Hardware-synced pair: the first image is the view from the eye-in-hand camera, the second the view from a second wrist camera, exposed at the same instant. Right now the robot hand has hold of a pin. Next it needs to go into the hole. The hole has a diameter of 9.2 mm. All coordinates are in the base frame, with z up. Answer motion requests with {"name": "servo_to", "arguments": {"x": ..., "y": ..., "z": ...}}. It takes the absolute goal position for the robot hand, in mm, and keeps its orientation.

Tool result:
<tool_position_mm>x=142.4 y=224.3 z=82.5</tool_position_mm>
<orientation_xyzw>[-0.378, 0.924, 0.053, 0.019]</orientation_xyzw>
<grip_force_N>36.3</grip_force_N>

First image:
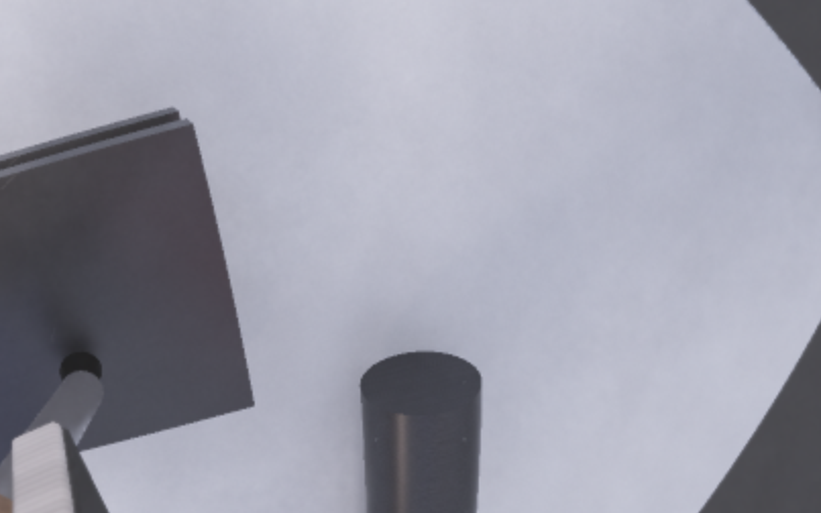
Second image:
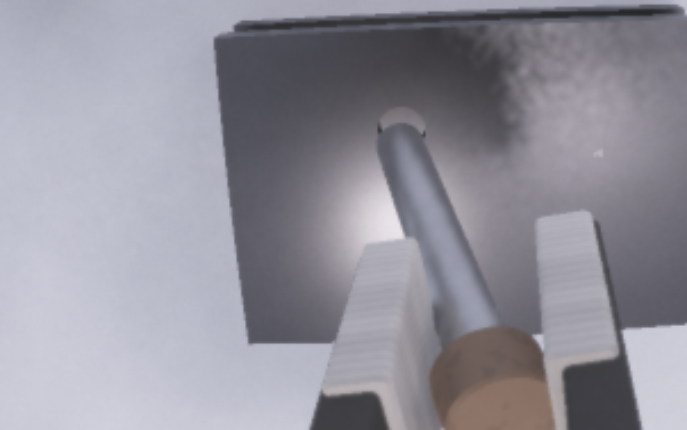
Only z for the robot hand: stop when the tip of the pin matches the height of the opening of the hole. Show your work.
Now at x=142.4 y=224.3 z=82.5
Move by x=0.0 y=0.0 z=-9.2
x: 142.4 + 0.0 = 142.4
y: 224.3 + 0.0 = 224.3
z: 82.5 - 9.2 = 73.3
Answer: {"name": "servo_to", "arguments": {"x": 142.4, "y": 224.3, "z": 73.3}}
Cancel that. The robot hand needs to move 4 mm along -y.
{"name": "servo_to", "arguments": {"x": 142.4, "y": 220.3, "z": 82.5}}
